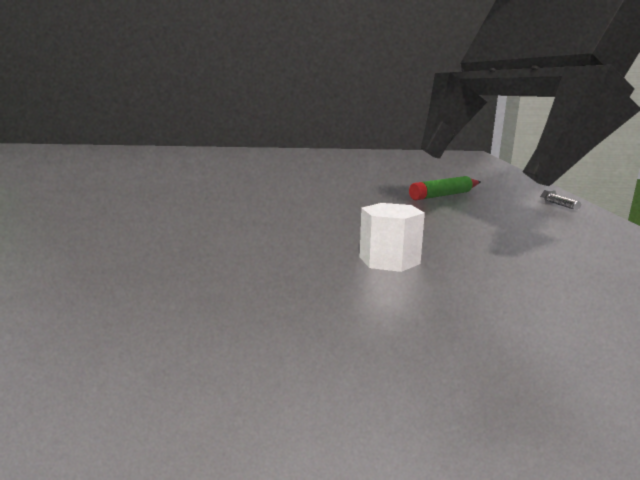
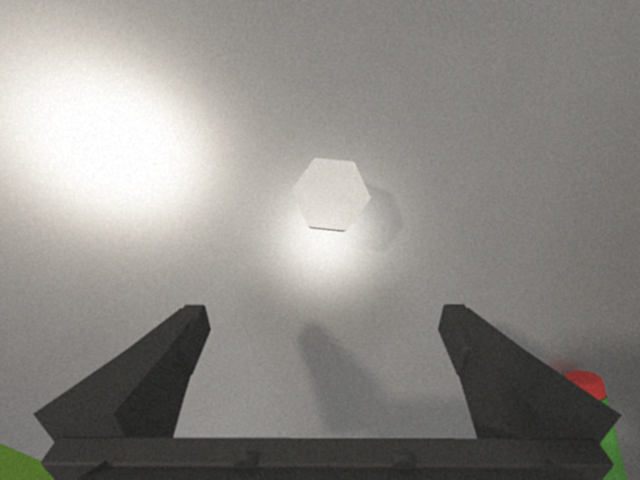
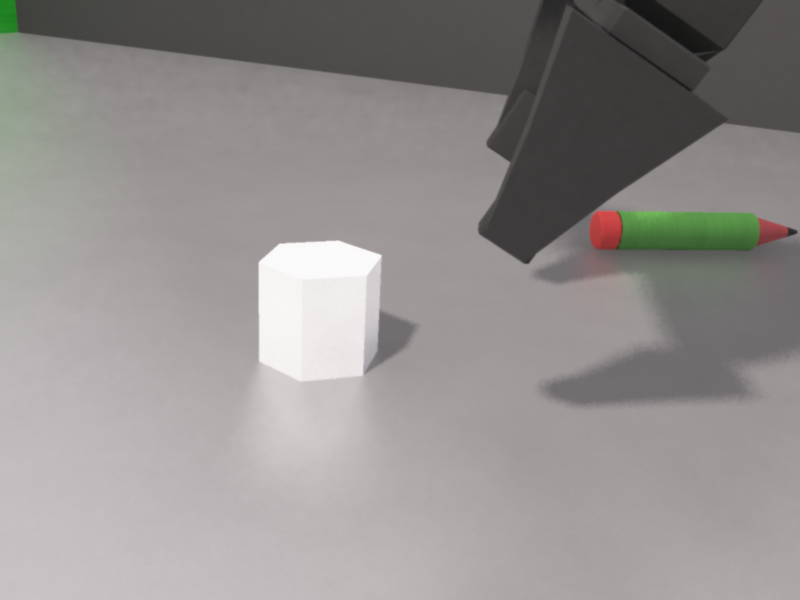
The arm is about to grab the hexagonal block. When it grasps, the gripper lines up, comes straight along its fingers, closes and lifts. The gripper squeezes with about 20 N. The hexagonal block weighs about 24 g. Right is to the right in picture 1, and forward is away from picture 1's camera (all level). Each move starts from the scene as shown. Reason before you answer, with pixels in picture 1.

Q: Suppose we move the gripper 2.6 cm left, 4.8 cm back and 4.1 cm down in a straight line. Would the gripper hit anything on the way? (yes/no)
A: Path of the gripper's tip: (474, 164) to (444, 258)
Height above the table: 5.6 cm to 1.5 cm
After 5.7 cm, a finger hits the hexagonal block at (401, 213).
Answer: yes

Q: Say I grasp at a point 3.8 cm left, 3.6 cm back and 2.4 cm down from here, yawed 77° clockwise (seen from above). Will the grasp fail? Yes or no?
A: Open fingertips: (351, 231) and (475, 208)
Their height above the table: 3.2 cm
Way in: clear.
Between the pads: nothing. They close 0.6 cm short of it.
Answer: Yes

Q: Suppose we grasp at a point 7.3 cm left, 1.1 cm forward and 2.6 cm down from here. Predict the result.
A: Open fingertips: (325, 188) and (379, 221)
Their height above the table: 2.9 cm
Way in: a finger hits the hexagonal block at (394, 218).
Answer: A finger hits the hexagonal block on the way in.

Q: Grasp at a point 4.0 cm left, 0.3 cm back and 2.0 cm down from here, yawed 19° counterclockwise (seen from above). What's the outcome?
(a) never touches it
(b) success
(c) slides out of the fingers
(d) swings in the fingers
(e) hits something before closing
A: Open fingertips: (355, 185) and (469, 213)
Their height above the table: 3.6 cm
Way in: clear.
Between the pads: nothing. They close 0.3 cm short of it.
Answer: a

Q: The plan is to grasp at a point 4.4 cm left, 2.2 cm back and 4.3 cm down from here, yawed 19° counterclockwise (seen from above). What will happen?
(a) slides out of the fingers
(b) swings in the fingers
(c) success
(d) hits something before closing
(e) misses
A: Open fingertips: (349, 227) and (466, 267)
Their height above the table: 1.3 cm
Way in: clear.
The fingers overlap it by 2.4 cm from their tips.
Width at the pads: 3.1 cm
Once gripped, the pads press on it head-on.
Weight: about 24 g
Center of mass: (390, 235)
The pads can hold that.
Answer: c
